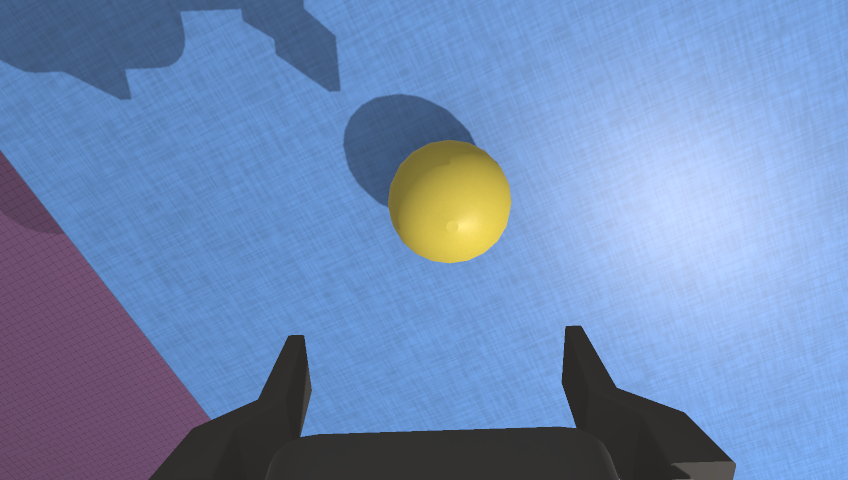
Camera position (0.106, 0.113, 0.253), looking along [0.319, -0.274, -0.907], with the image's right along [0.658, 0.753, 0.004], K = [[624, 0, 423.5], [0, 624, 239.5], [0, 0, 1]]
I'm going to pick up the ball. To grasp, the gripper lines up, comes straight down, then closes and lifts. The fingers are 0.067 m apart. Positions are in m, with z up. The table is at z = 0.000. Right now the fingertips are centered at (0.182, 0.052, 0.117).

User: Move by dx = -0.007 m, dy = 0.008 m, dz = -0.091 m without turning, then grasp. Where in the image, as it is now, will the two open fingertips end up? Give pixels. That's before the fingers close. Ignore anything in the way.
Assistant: (348, 201) and (521, 195)

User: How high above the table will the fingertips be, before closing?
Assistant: 0.026 m

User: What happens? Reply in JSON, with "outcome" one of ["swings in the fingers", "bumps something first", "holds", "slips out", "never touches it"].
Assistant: {"outcome": "holds"}

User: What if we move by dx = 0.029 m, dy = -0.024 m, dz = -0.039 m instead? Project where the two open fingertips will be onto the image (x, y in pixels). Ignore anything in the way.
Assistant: (338, 384) and (533, 378)

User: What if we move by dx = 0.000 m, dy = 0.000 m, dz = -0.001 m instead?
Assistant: (308, 361) and (562, 352)

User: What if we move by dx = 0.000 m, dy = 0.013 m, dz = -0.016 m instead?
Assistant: (349, 304) and (589, 296)

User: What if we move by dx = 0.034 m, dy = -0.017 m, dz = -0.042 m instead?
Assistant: (363, 378) and (555, 371)

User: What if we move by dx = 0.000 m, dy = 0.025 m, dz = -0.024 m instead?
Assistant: (382, 267) and (617, 258)

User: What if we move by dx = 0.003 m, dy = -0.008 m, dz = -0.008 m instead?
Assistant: (299, 368) and (539, 360)

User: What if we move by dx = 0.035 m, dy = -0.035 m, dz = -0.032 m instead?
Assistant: (325, 428) and (521, 422)
